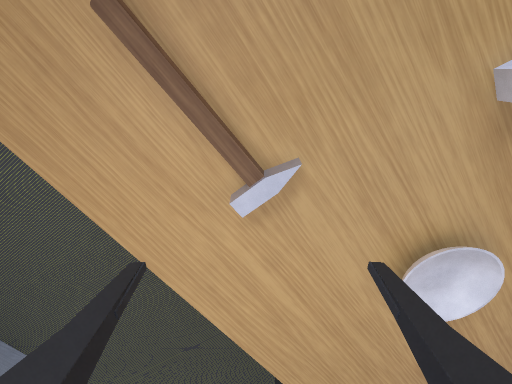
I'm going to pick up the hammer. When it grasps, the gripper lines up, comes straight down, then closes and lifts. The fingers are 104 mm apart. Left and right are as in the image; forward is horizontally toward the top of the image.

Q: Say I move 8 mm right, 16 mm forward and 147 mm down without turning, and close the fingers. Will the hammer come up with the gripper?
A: Yes

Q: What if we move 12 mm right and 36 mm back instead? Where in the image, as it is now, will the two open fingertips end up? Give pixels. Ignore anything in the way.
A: (180, 318) and (376, 318)

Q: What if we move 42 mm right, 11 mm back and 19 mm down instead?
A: (239, 257) and (427, 257)

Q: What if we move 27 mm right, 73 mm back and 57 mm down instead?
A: (224, 287) and (356, 287)

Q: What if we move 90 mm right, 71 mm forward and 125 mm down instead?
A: (305, 85) and (437, 85)

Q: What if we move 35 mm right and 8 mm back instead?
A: (221, 277) and (437, 277)

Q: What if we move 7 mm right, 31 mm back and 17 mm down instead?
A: (178, 287) and (357, 287)

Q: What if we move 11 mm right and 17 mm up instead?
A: (157, 293) and (411, 293)
